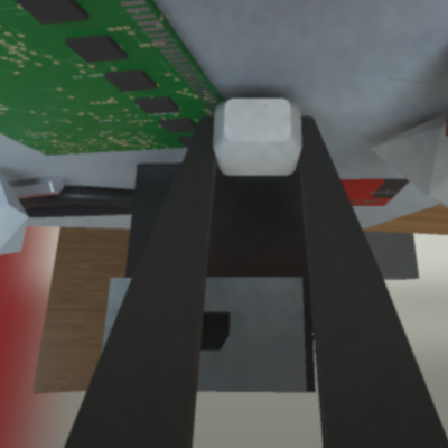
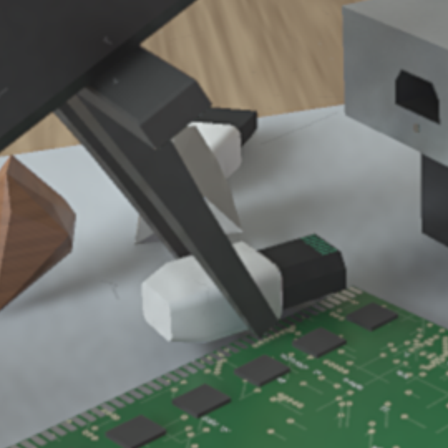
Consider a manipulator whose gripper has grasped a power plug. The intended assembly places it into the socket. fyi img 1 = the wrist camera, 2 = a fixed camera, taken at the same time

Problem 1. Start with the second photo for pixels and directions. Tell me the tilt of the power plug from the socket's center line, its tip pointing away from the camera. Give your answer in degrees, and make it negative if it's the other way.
-3

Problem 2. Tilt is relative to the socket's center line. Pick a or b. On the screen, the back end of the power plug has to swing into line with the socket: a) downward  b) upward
a

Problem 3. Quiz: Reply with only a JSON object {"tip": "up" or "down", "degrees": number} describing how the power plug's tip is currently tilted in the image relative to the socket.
{"tip": "down", "degrees": 2}

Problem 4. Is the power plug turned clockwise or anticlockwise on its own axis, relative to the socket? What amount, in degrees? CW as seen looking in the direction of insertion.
0°

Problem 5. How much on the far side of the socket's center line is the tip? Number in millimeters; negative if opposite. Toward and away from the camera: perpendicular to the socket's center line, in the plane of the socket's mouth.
31.1

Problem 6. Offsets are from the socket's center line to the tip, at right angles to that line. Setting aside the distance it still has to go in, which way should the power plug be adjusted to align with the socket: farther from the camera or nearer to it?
Nearer

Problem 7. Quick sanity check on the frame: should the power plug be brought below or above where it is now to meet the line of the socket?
Above

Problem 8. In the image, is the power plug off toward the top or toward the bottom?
Bottom
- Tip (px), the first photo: (257, 165)
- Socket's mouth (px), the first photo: (199, 330)
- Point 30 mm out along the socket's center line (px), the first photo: (174, 337)
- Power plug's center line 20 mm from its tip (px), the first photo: (257, 144)
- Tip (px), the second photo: (328, 258)
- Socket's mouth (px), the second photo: (416, 95)
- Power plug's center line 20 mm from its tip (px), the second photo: (241, 285)
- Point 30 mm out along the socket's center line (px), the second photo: (287, 131)
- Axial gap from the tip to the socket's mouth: 12.0 mm
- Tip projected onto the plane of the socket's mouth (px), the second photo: (376, 242)
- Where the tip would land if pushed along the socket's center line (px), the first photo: (260, 176)

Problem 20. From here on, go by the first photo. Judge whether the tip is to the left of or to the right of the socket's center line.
Right

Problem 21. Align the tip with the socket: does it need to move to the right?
No

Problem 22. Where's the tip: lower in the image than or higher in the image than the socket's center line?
Higher

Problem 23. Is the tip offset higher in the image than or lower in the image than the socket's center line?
Higher
